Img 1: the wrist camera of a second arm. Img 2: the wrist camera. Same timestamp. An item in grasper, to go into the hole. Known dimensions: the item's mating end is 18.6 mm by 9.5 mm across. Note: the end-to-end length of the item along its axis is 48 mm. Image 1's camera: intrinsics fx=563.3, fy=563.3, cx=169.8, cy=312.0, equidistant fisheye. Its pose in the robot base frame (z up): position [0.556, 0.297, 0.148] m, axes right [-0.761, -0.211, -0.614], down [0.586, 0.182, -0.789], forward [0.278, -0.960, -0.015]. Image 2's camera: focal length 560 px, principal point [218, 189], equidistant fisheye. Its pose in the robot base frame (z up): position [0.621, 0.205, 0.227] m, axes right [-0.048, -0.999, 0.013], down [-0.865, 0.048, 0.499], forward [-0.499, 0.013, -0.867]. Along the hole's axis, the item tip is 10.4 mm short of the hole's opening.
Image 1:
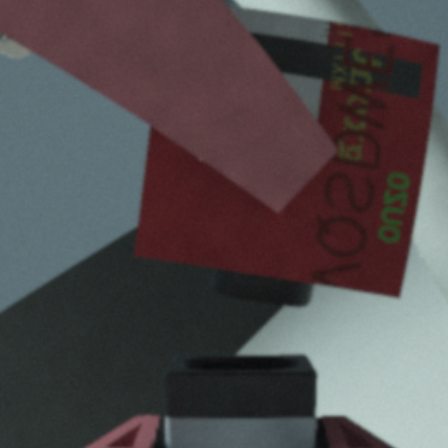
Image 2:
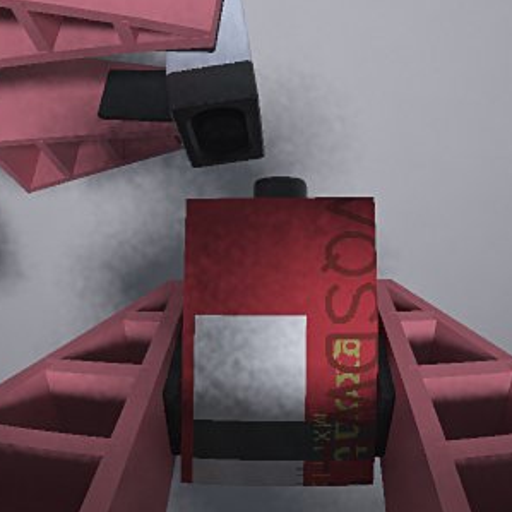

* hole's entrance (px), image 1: [240, 363]
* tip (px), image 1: [260, 296]
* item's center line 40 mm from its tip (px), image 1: [293, 76]
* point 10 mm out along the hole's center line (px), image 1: [240, 303]
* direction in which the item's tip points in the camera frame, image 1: [-0.13, 0.95, 0.27]
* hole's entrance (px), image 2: [221, 136]
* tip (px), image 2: [280, 188]
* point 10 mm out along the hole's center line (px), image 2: [227, 185]
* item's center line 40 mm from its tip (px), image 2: [278, 410]
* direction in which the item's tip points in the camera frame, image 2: [0.02, -0.97, 0.22]
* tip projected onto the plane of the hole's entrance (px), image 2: [271, 138]
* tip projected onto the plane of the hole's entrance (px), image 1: [261, 352]

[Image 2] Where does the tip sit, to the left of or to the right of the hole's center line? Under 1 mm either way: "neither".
right

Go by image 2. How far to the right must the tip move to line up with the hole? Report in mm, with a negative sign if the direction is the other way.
-9

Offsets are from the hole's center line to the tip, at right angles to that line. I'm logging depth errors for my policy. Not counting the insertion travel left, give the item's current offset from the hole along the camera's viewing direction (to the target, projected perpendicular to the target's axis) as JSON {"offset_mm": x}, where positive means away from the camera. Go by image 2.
{"offset_mm": 4}

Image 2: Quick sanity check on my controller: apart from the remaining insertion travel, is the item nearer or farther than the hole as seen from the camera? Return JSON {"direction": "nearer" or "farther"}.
{"direction": "farther"}

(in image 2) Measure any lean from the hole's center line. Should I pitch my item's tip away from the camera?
Yes.

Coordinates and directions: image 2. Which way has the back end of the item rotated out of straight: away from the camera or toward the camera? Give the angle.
Away from the camera, 10°

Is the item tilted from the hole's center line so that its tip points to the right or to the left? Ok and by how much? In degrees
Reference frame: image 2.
right, 8 degrees

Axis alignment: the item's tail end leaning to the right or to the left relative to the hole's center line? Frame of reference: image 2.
left
